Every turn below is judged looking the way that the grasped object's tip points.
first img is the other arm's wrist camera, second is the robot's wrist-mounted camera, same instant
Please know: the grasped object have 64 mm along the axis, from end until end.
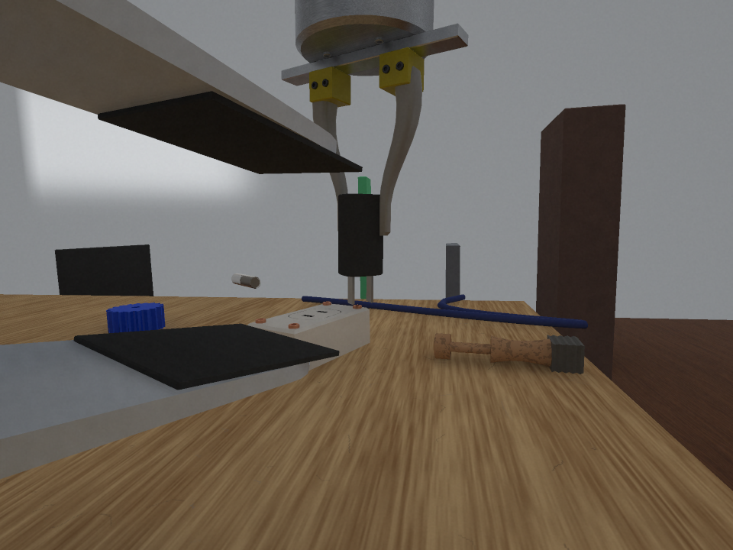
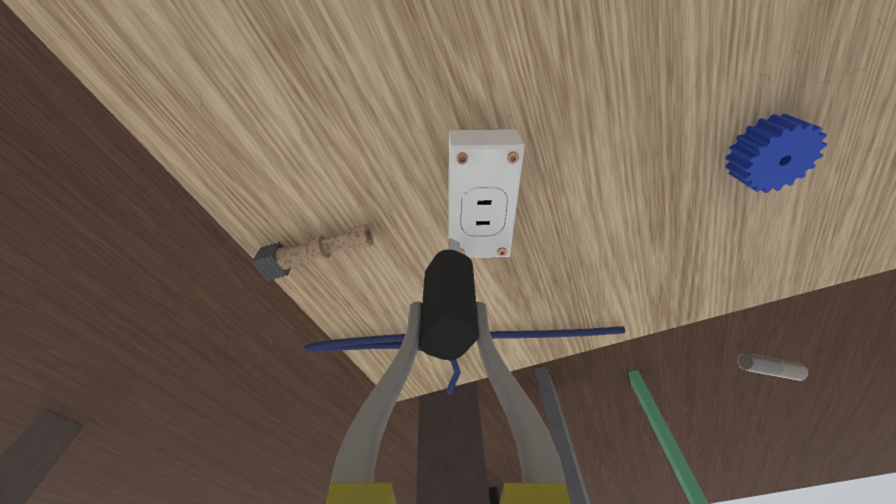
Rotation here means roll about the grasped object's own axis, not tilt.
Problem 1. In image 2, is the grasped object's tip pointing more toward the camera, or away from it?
Away

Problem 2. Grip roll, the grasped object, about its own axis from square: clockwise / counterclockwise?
Clockwise
